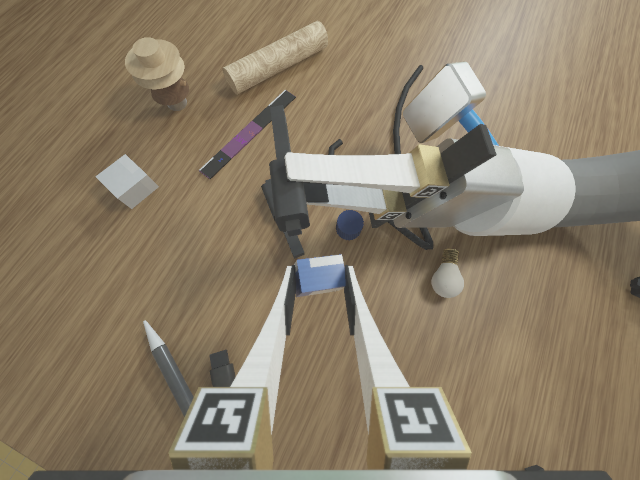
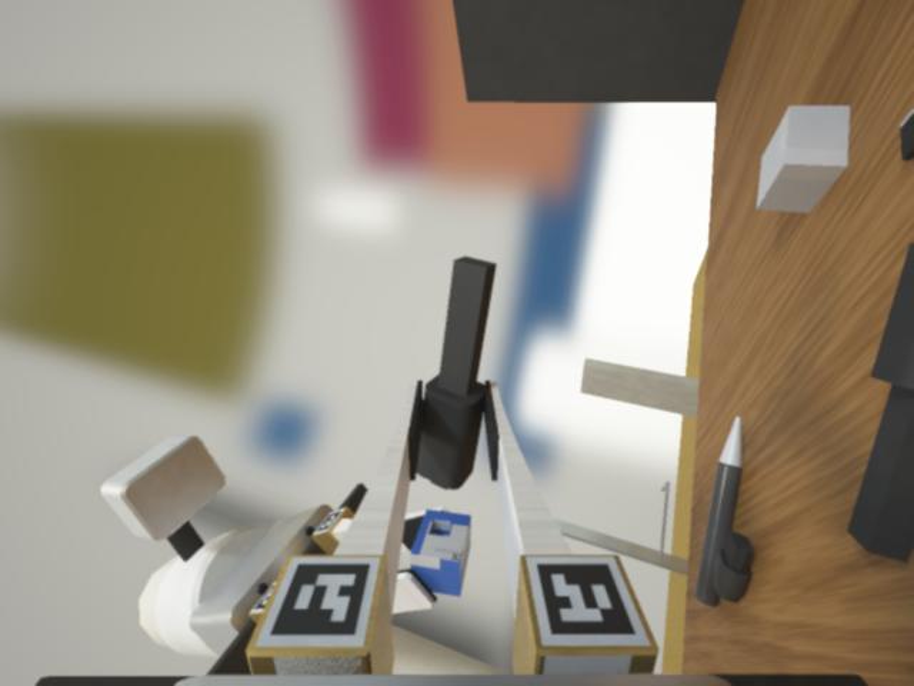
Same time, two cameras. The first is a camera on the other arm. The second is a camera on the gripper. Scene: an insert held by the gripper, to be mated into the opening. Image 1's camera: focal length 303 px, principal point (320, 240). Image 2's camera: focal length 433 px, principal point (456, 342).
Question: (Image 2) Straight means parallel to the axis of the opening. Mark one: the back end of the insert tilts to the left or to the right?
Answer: right
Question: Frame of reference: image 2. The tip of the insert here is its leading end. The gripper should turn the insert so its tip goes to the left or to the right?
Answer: So the tip goes to the right.
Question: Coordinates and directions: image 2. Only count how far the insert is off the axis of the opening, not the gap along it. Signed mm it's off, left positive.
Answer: -0.9 mm
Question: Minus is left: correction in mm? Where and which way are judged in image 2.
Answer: -0.9 mm
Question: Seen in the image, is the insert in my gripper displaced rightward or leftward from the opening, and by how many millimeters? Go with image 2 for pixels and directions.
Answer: Rightward, 0.9 mm
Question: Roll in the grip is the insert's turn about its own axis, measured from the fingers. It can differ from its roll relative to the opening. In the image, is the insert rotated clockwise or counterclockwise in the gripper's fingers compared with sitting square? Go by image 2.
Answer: clockwise
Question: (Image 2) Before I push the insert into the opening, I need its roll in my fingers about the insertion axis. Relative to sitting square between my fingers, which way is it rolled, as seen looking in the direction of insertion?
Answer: Clockwise
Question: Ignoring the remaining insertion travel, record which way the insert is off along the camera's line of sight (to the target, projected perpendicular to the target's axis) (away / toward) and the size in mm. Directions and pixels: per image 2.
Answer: Away, 6.6 mm
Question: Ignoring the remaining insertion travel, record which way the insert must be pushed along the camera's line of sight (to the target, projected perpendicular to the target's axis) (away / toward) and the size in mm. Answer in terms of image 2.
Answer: Toward, 6.6 mm
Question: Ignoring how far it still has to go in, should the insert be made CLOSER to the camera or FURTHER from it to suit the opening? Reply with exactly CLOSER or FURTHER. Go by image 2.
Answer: CLOSER
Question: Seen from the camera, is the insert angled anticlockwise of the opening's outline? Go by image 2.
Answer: No
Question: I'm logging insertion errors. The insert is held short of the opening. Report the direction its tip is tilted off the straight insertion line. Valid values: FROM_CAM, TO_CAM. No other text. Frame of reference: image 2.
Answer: FROM_CAM
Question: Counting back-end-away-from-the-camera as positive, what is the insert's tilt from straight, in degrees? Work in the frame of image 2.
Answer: -4 degrees
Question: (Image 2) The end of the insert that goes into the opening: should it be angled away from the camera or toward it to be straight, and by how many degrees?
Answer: Toward the camera, 4°
